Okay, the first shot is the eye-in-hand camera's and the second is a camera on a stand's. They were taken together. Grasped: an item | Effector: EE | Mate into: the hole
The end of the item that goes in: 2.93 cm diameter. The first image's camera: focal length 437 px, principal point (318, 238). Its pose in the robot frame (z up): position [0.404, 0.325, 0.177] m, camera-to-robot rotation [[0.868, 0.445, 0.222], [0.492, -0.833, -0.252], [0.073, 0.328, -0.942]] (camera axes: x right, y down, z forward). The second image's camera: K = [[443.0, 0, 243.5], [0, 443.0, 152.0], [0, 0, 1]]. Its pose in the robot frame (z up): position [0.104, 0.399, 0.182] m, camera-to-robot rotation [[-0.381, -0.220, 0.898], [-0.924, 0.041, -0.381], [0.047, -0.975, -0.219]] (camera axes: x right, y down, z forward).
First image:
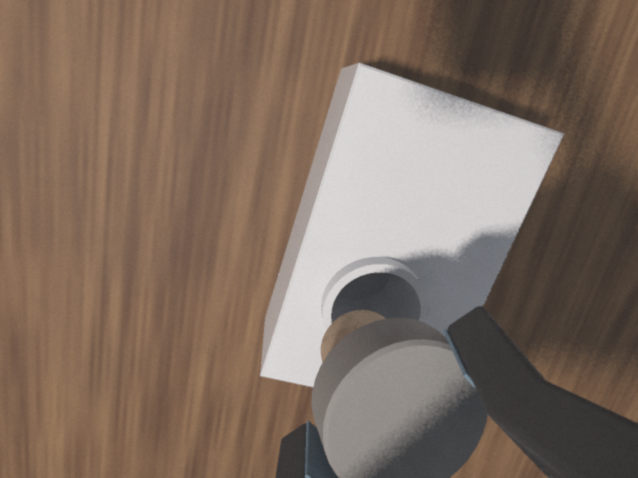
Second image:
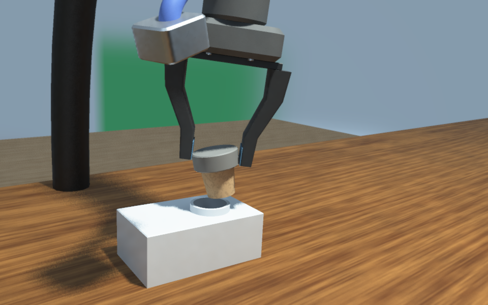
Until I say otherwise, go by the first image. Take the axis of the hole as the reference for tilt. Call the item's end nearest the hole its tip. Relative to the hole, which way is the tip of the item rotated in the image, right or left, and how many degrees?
Left, 9.8 degrees
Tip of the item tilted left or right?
Left
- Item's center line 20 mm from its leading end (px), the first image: (380, 378)
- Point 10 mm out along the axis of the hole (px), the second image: (210, 192)
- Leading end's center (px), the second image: (221, 193)
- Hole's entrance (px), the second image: (210, 202)
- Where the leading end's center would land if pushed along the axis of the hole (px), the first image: (354, 332)
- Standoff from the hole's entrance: 9 mm
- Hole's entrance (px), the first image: (376, 313)
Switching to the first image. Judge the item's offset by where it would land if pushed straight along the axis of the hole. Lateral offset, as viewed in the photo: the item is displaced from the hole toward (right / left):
Left
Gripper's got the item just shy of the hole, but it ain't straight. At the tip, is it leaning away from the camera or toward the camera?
Away
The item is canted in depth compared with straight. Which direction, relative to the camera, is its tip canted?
Away from the camera
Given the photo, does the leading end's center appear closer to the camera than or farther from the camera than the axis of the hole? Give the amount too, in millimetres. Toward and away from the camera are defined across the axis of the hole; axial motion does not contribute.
4 mm farther
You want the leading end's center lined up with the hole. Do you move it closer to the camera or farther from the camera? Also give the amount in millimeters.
4 mm closer
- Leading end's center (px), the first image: (358, 346)
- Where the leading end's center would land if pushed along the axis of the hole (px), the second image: (221, 202)
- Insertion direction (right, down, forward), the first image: [-0.07, -0.33, 0.94]
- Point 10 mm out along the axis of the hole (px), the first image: (382, 329)
